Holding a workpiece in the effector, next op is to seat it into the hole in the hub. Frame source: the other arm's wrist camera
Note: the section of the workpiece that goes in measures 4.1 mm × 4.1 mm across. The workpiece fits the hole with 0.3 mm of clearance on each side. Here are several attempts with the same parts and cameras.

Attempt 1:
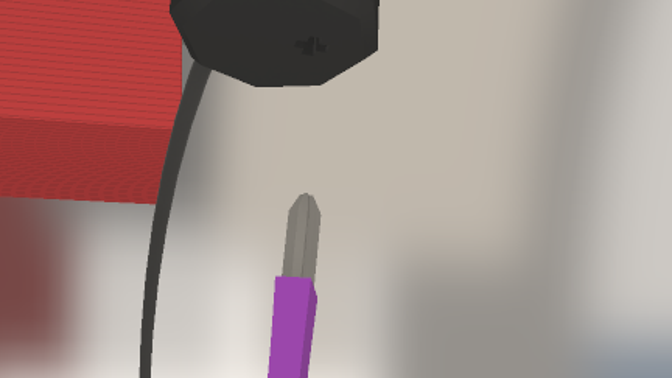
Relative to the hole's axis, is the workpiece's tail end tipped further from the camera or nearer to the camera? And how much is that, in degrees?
1° nearer
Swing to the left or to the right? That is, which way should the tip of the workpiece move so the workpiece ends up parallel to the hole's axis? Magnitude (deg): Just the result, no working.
3° left
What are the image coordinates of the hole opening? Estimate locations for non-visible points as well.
(311, 46)
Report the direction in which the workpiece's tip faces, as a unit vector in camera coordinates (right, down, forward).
[0.10, -0.97, 0.24]
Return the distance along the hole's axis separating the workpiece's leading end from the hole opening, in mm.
23

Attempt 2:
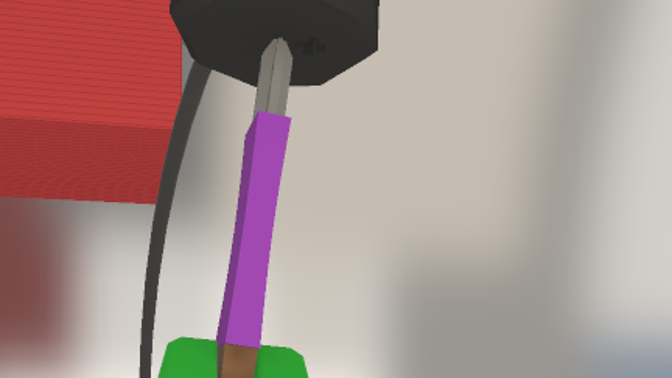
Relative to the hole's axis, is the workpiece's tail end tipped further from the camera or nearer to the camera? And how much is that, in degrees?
4° further
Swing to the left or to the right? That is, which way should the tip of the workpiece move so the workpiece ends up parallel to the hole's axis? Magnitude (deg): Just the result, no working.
4° left
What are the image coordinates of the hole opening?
(311, 46)
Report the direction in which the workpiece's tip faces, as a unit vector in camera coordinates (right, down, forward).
[0.13, -0.98, 0.17]
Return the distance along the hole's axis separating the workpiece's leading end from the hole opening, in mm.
0

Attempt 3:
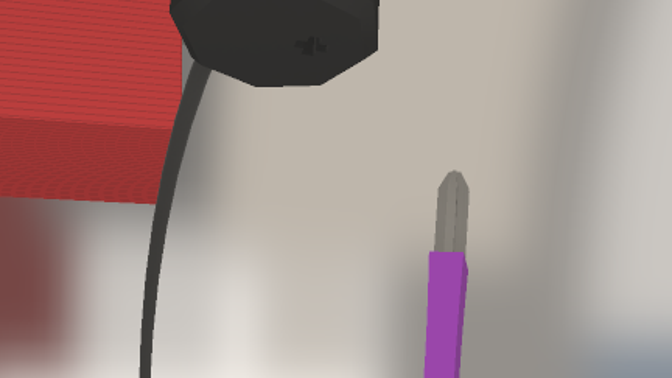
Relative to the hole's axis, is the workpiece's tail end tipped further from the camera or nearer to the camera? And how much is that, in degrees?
3° further
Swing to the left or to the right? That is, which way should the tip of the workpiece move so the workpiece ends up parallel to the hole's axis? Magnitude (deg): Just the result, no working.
3° left
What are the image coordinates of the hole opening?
(311, 46)
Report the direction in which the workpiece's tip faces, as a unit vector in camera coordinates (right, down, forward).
[0.10, -0.98, 0.18]
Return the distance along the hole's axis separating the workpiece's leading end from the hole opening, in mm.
16

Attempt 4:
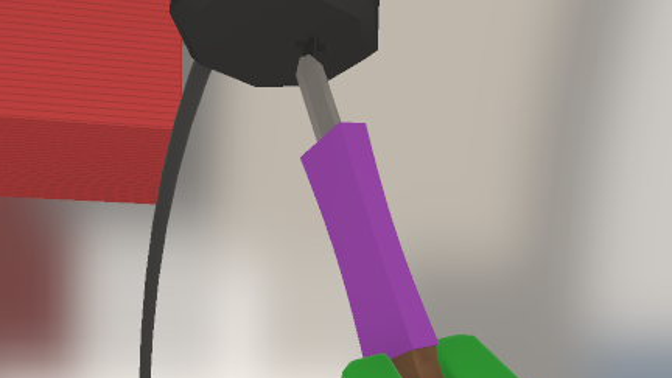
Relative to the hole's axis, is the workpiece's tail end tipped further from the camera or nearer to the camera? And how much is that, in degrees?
1° further
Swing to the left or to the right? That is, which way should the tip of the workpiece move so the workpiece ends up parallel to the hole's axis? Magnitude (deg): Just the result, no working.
19° right
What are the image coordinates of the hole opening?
(311, 46)
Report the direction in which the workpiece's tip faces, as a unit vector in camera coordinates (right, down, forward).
[-0.27, -0.94, 0.21]
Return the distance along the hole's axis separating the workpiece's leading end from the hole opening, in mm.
3

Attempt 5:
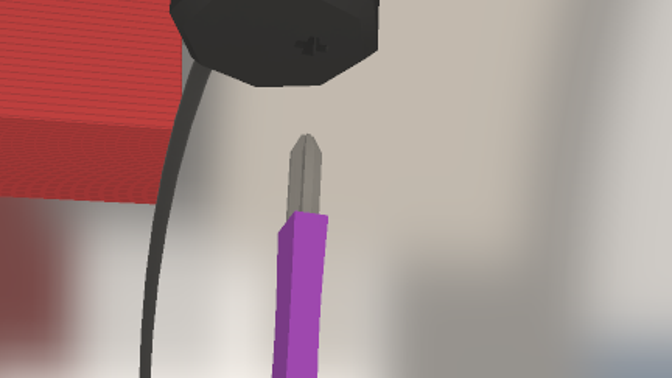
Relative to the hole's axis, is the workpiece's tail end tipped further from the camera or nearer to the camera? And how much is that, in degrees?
0°
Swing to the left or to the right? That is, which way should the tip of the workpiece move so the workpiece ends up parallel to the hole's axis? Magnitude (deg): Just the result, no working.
0°
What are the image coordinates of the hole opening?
(311, 46)
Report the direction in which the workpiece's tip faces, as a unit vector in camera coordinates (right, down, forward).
[0.06, -0.97, 0.23]
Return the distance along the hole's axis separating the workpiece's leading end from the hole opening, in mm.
14

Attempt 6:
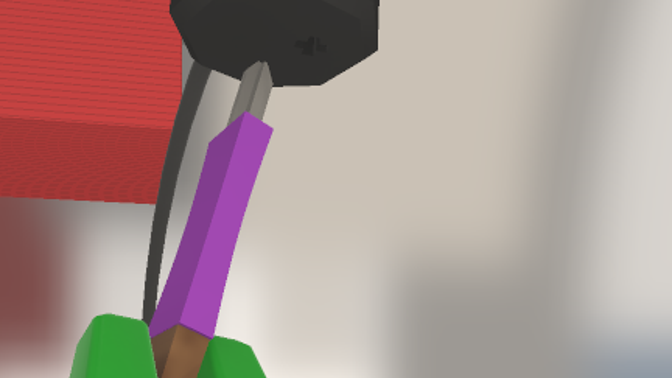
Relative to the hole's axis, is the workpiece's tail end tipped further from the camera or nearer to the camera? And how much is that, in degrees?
13° nearer
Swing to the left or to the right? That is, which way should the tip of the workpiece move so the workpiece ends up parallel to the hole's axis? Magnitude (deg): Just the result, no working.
10° left
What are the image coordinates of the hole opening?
(311, 46)
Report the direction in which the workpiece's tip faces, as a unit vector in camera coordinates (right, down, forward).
[0.22, -0.87, 0.44]
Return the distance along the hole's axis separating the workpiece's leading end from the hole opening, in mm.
3

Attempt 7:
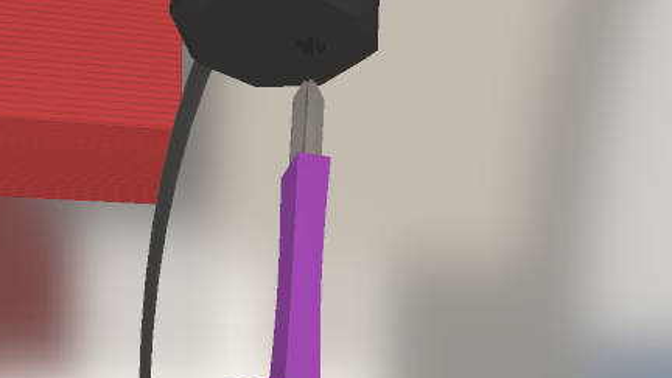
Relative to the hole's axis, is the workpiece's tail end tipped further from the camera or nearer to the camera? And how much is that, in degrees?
0°
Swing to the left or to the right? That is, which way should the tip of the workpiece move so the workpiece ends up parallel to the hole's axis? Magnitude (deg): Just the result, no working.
0°
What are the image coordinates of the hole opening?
(311, 46)
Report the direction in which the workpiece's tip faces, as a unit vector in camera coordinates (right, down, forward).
[0.06, -0.97, 0.23]
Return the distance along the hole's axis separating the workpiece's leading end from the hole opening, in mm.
6

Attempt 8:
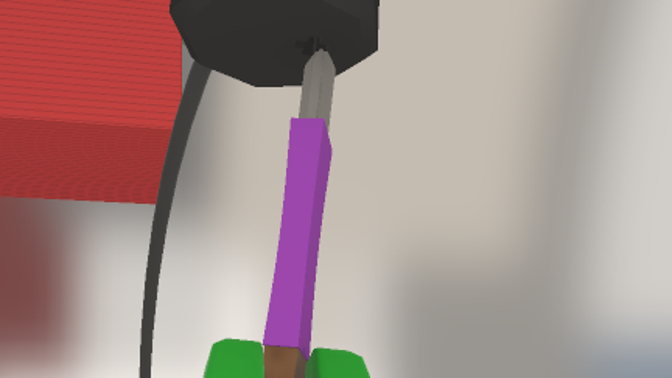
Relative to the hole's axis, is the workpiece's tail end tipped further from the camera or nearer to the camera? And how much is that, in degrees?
1° nearer
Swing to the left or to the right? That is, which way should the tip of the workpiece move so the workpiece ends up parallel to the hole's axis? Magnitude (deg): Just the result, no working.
3° left
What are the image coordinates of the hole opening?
(311, 46)
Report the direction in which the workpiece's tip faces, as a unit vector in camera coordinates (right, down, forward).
[0.12, -0.96, 0.24]
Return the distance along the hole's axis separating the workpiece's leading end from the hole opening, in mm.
1
